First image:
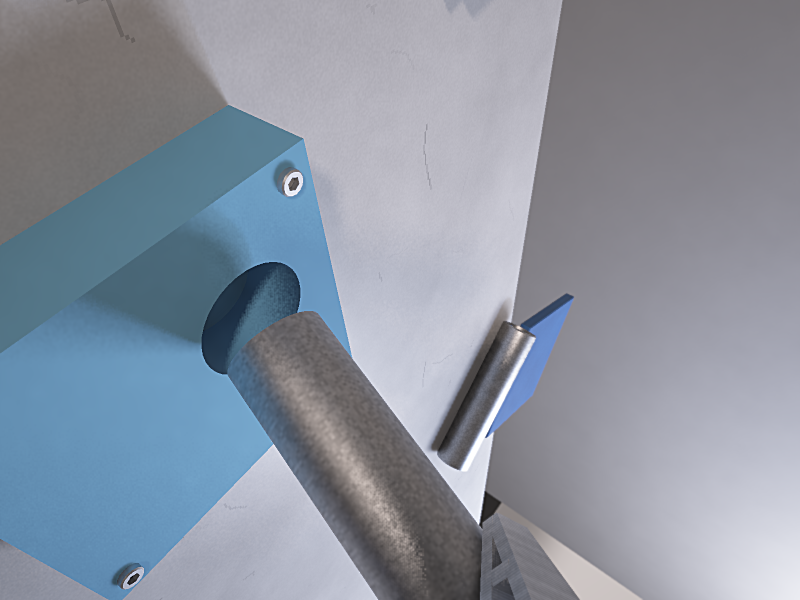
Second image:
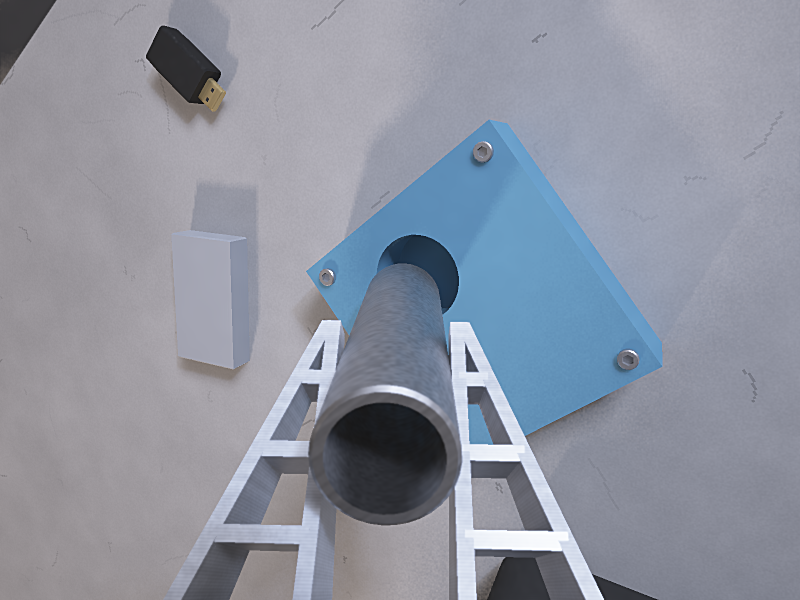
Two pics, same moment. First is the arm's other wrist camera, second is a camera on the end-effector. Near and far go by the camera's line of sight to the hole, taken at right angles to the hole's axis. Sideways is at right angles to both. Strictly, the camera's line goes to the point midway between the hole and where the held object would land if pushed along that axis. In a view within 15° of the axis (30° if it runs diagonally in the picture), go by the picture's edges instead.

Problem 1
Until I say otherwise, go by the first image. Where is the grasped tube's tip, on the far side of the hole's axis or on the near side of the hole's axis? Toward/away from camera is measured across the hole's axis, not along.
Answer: near side

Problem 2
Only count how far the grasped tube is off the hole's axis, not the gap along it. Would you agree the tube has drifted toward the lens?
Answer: Yes

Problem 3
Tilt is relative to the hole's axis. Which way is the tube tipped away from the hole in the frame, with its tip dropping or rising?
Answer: rising

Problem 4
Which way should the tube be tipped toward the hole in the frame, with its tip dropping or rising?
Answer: dropping

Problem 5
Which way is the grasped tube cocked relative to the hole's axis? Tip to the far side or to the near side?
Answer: near side

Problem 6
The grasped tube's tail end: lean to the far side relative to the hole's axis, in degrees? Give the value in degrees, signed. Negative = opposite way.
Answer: 12
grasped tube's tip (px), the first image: [275, 346]
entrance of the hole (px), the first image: [254, 319]
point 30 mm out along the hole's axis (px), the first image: [373, 400]
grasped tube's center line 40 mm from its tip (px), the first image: [412, 537]
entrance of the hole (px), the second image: [416, 278]
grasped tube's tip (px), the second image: [402, 299]
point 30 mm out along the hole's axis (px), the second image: [367, 303]
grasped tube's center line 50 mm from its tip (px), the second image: [395, 367]
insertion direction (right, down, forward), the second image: [0.40, -0.22, 0.89]
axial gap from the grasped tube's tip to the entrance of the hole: 10 mm
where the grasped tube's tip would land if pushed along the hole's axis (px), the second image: [416, 292]
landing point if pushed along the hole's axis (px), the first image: [240, 321]

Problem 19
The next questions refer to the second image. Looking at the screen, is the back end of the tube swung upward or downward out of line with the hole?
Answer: downward

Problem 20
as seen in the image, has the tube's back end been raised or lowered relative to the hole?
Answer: it's been lowered.
